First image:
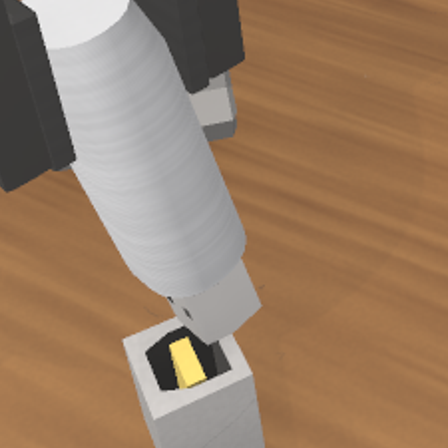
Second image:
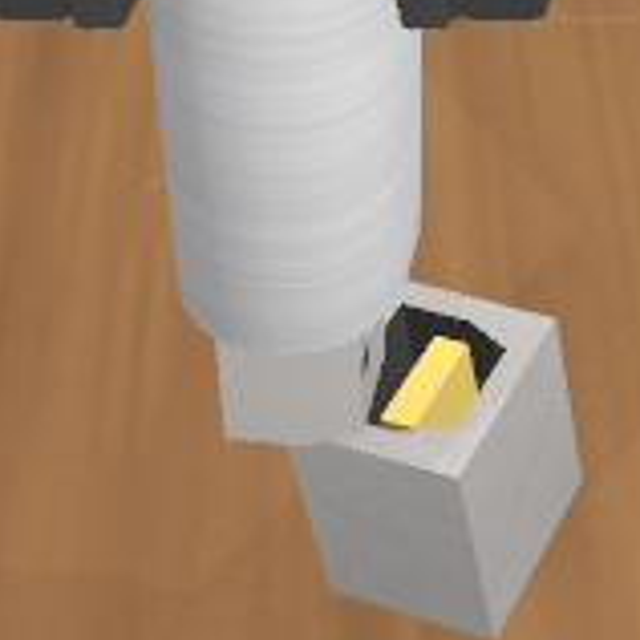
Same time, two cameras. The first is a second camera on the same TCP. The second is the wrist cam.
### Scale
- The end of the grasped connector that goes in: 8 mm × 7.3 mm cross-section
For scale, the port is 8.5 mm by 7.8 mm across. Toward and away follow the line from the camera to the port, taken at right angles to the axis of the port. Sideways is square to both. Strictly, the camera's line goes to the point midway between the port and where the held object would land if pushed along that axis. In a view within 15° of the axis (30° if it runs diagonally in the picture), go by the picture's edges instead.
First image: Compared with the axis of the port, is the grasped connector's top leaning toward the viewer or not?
yes

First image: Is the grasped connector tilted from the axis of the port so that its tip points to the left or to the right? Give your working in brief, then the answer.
Tip at (217, 311)
30 mm back along its center line: (131, 135)
If it were straight, that would be at (180, 113)
The difference has a component of 52.2 px to the left
At about 10.58 px/mm, that's 52.2 / 10.58 = 4.9 mm
Its top leans asin(4.9 / 30) = 9° that way, so its tip points to the right
Answer: right

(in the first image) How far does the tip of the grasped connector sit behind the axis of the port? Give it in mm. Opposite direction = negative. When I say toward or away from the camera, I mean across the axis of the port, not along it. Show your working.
The first image: tip at (217, 311), port at (186, 356)
The second image: tip at (310, 387), port at (422, 371)
Let g be the gap along the axis, d the offset away from the first image's camera, and s the offset to the right in the first image
s ≈ 4.4 mm
In the first image it looks 3.8 mm out along the axis: 0.63 g + 0.78 d - 0.02 s = 3.8
In the second image it looks 0.9 mm out along the axis: 0.66 g - 0.48 d + 0.57 s = 0.9
Solving: g = 0.7 mm, d = 4.4 mm
Answer: 4.4

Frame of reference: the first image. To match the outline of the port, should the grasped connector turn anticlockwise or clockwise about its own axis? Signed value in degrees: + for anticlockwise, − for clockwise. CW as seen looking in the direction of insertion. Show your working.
Across its tip, its midline runs from (193, 333) to (241, 290)
Matched to the port, that would run from (188, 327) to (245, 295)
So it's rolled about 18° anticlockwise
Answer: -18
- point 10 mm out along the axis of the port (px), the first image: (172, 297)
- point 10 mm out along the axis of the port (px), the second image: (395, 253)
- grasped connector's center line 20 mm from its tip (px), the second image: (298, 151)
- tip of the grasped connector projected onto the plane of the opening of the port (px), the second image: (312, 397)
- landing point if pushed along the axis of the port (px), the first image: (218, 316)

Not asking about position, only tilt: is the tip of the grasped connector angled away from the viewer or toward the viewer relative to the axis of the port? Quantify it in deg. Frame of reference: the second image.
away, 6°

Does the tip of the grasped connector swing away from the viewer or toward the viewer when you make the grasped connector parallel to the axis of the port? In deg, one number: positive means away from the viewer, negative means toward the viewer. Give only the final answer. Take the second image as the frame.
-6
